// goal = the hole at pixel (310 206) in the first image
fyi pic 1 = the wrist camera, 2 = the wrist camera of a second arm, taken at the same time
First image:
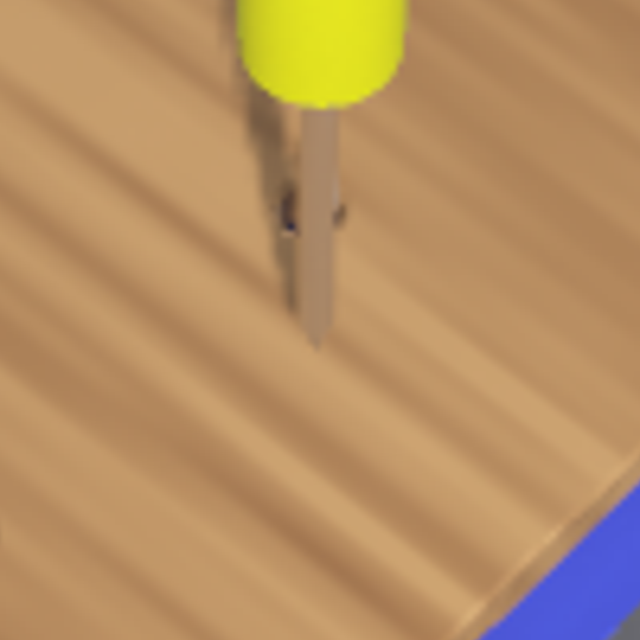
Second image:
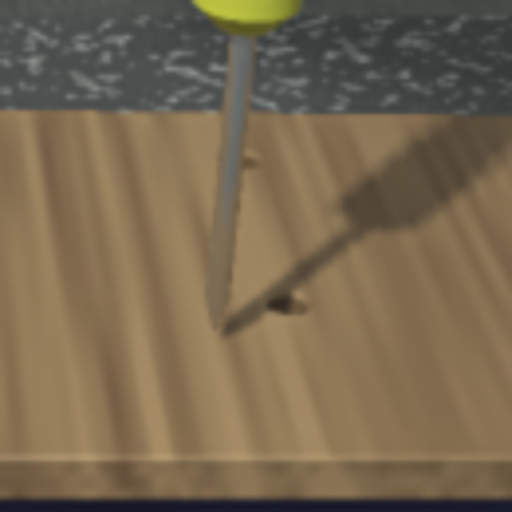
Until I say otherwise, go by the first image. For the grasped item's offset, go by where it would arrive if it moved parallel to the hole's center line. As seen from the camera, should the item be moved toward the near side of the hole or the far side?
far

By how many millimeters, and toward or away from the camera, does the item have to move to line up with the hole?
10.7 mm away from the camera.

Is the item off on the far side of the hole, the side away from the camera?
No
